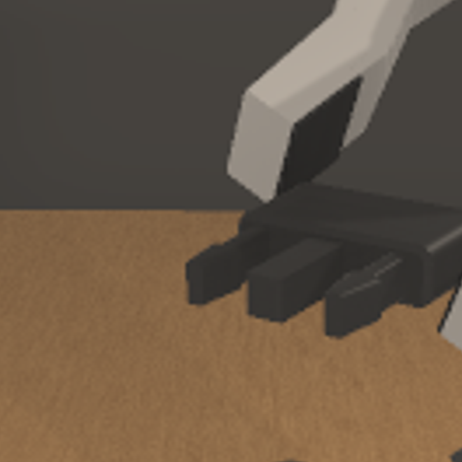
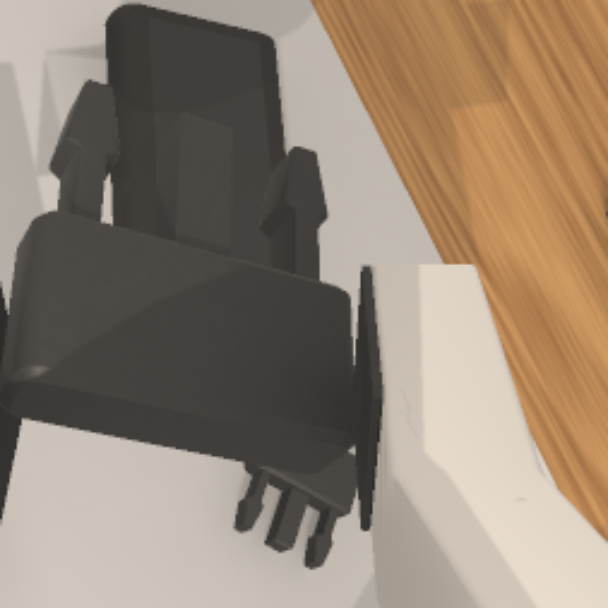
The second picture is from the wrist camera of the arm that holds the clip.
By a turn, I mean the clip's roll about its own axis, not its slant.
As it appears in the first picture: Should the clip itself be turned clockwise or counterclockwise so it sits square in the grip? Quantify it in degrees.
clockwise, 26.5°
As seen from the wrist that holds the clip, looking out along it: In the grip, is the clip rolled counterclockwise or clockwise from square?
clockwise
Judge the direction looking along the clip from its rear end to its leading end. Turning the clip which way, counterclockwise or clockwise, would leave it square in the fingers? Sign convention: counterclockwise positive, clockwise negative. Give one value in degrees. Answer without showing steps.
26.5
